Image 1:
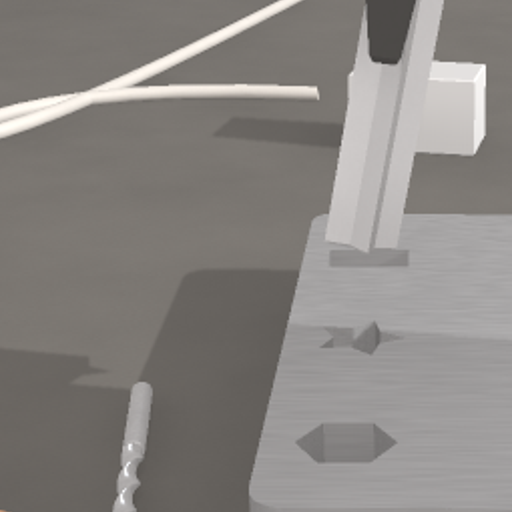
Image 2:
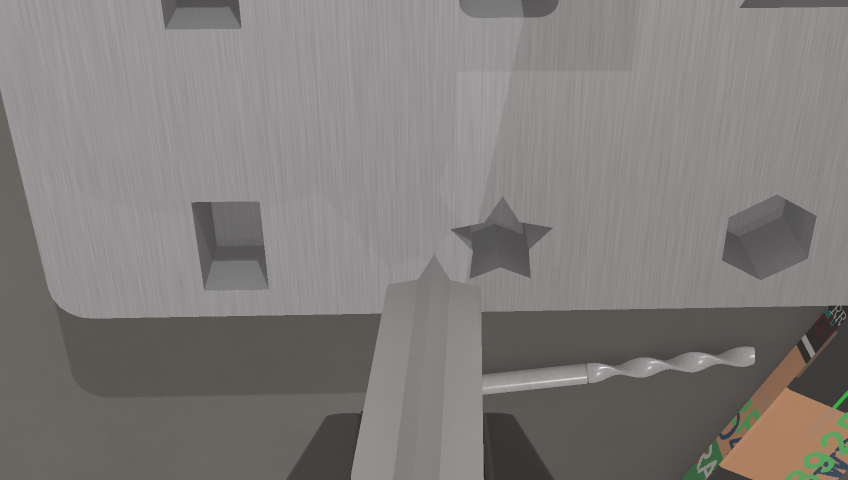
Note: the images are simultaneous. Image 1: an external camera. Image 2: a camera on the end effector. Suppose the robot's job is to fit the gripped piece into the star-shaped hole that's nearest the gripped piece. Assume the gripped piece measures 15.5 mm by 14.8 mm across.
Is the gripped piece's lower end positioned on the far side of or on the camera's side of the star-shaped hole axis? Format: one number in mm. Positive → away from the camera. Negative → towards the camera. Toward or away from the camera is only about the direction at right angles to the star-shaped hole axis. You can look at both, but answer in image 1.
12.4
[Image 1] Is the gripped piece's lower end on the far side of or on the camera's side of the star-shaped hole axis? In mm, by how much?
Far side, 12.4 mm
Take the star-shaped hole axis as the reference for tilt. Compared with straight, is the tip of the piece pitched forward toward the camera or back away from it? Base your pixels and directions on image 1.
The tip is pitched forward toward the camera.
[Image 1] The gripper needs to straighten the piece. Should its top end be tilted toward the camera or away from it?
toward
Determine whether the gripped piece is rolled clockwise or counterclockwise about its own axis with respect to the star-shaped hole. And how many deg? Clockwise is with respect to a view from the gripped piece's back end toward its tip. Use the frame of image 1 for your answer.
Clockwise, 0.7°
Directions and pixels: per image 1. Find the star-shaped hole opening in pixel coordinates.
(359, 337)
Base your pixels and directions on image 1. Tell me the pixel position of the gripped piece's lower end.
(357, 243)
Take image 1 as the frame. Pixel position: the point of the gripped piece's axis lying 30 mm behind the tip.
(382, 101)
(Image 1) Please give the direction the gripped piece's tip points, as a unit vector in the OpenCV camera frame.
[-0.22, 0.89, 0.40]
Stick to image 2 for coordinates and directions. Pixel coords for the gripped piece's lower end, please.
(434, 297)
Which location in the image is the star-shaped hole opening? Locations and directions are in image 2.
(501, 242)
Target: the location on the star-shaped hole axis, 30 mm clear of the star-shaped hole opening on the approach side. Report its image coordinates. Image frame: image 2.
(515, 344)
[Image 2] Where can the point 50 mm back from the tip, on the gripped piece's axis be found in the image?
(419, 464)
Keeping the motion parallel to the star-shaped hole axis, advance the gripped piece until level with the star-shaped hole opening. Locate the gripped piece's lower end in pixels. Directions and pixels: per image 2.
(432, 246)
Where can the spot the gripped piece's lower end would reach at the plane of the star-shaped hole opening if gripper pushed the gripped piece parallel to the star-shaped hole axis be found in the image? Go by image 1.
(359, 315)
